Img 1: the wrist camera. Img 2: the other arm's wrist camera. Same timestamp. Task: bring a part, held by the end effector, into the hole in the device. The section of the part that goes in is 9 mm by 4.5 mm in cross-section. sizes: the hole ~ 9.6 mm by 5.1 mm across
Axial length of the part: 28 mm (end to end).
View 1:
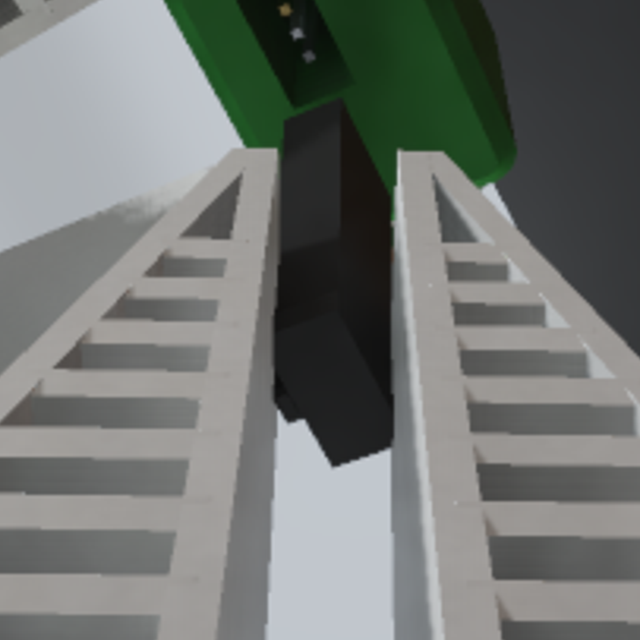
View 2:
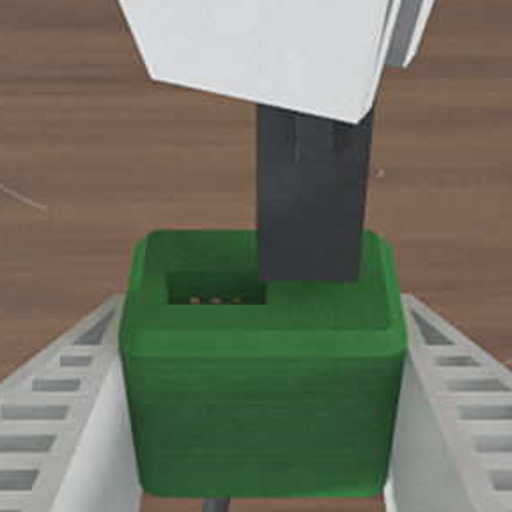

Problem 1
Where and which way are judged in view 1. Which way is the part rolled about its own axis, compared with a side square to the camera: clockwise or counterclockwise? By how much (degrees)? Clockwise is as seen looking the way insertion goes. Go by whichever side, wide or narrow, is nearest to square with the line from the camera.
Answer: counterclockwise, 25 degrees

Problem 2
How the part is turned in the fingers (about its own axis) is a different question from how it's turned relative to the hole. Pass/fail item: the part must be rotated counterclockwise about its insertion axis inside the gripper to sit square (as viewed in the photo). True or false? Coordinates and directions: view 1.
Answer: False

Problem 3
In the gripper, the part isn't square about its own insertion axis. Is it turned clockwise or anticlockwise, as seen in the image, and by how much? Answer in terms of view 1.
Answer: anticlockwise, 25°

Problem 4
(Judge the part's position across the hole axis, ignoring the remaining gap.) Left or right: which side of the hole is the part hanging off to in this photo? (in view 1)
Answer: right

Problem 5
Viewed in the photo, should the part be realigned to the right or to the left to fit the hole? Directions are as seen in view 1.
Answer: Left

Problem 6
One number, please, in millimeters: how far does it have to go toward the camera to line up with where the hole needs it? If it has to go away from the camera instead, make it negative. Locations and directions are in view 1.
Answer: +7.8 mm

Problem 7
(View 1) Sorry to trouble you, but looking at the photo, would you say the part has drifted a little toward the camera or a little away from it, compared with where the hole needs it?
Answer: away
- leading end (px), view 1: x=338, y=156
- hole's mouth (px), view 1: x=296, y=42
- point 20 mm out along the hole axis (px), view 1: x=286, y=179
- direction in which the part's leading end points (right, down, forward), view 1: [0.00, -0.57, 0.82]
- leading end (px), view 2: x=306, y=268
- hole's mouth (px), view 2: x=214, y=287
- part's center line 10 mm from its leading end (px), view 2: x=311, y=171
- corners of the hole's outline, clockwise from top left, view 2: x=165, y=271, x=266, y=271, x=266, y=305, x=160, y=305
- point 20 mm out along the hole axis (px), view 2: x=205, y=83
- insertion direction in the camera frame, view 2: [0.00, 0.74, 0.67]
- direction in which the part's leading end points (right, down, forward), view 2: [0.00, 0.74, 0.67]
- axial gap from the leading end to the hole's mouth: 2.6 mm
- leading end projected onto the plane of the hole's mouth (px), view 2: x=305, y=291
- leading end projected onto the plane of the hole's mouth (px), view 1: x=338, y=140

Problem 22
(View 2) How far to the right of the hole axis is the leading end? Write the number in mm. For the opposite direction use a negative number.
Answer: 8.5

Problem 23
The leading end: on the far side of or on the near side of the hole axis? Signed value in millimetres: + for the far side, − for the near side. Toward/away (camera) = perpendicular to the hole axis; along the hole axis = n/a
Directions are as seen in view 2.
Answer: -0.6

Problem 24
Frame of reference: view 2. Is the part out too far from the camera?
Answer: No
